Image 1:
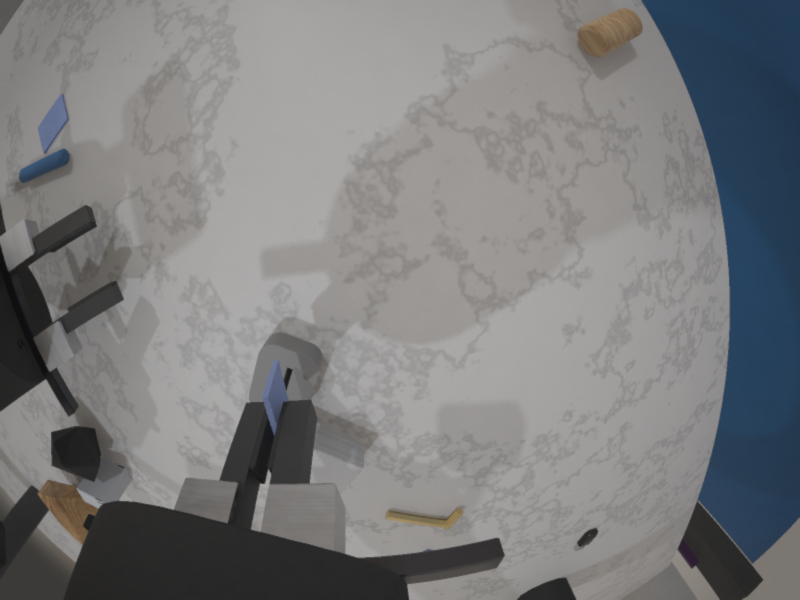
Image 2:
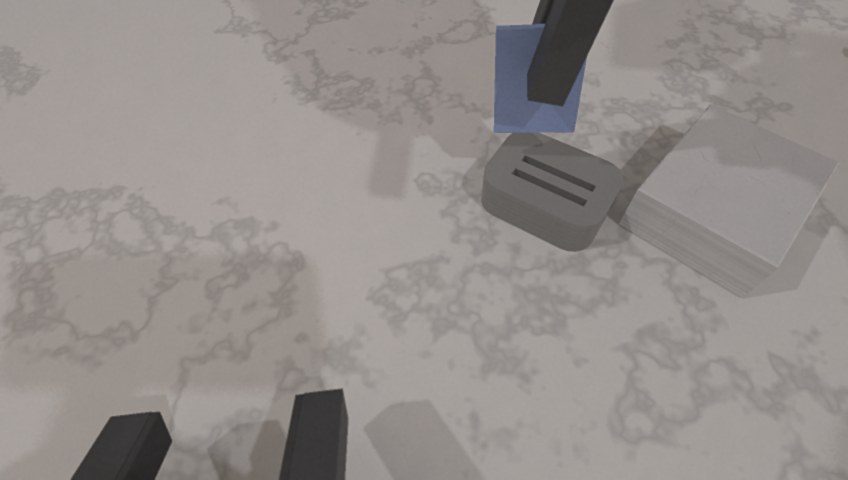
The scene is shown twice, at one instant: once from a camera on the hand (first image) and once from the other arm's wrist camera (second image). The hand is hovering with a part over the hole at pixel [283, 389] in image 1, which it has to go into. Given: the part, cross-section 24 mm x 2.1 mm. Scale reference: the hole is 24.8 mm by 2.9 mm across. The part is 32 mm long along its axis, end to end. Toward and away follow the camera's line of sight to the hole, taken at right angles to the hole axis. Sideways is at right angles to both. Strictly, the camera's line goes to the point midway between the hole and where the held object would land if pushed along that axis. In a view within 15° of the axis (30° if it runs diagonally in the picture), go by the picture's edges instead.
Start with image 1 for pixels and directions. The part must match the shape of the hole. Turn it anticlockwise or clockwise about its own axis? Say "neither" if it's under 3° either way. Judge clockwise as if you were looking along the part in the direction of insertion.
Clockwise

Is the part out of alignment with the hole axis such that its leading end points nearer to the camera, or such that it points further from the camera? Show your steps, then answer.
Leading end at (282, 385)
30 mm back along its center line: (275, 424)
If it were straight, that would be at (263, 430)
The difference has a component of 9.2 px nearer to the camera
At about 2.04 px/mm, that's 9.2 / 2.04 = 4.5 mm
Its tail end leans asin(4.5 / 30) = 9° that way, so its leading end points further from the camera
Answer: Further

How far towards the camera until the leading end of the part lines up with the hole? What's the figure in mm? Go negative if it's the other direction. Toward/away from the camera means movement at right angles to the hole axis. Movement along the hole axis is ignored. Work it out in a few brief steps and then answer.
Image 1: leading end at (282, 385), hole at (283, 389)
Image 2: leading end at (533, 130), hole at (557, 173)
Let g be the gap along the axis, d the offset away from image 1's camera, and s the offset to the right in image 1
s ≈ -1.2 mm
In image 1 it looks -1.2 mm out along the axis: 0.59 g + 0.81 d + 0.01 s = -1.2
In image 2 it looks 10.4 mm out along the axis: 0.68 g - 0.22 d + 0.7 s = 10.4
Solving: g = 13.0 mm, d = -10.9 mm
Answer: -10.9

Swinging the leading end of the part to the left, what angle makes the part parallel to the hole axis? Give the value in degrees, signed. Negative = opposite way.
-5
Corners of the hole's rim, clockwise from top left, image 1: (287, 367), (292, 369), (281, 409), (275, 407)
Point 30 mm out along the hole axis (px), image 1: (267, 429)
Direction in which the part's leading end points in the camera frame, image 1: [-0.24, -0.20, 0.95]
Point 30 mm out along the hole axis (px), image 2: (580, 98)
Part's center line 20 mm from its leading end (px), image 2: (539, 69)
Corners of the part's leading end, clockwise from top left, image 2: (493, 129), (573, 128), (574, 132), (493, 133)
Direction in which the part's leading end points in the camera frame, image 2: [0.09, 0.68, 0.73]
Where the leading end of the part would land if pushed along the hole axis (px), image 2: (527, 159)
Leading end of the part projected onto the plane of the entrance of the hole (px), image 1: (288, 370)

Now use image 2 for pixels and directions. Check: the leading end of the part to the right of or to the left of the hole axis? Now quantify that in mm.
10.5 mm left

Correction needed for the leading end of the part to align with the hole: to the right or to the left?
Right
